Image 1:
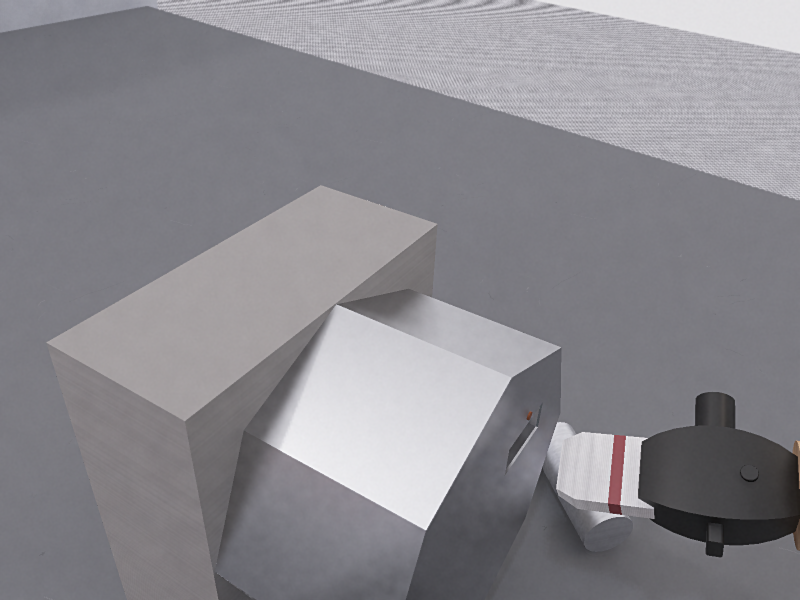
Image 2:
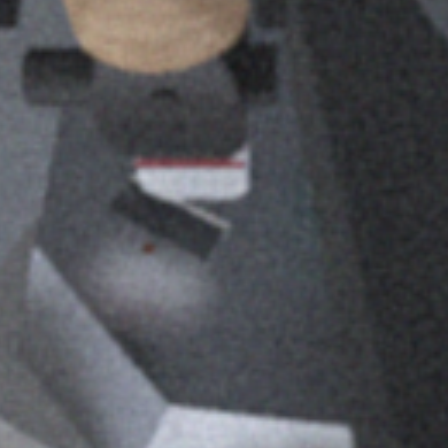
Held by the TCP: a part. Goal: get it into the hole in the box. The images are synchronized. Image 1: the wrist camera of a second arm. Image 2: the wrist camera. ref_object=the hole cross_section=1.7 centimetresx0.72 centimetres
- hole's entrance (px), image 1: (524, 437)
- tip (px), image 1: (560, 467)
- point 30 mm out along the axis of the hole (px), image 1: (658, 498)
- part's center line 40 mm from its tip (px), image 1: (769, 491)
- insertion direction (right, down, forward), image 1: [-0.84, -0.33, 0.42]
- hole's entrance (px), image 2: (169, 218)
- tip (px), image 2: (199, 186)
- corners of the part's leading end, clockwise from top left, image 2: (163, 174), (236, 174), (235, 197), (161, 197)
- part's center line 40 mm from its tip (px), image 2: (164, 31)
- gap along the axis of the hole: 9.8 mm
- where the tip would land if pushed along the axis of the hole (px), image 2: (186, 220)
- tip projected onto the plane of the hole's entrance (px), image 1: (518, 448)
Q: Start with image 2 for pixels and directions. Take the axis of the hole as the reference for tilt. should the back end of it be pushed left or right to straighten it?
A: right
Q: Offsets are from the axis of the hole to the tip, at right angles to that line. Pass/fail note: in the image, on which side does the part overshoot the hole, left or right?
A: Right
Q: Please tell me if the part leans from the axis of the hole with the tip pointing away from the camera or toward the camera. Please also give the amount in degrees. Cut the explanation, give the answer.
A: away, 11°
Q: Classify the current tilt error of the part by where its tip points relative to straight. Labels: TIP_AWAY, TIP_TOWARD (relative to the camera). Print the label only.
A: TIP_AWAY
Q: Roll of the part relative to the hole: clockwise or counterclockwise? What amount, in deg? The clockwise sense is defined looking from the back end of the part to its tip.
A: counterclockwise, 23°
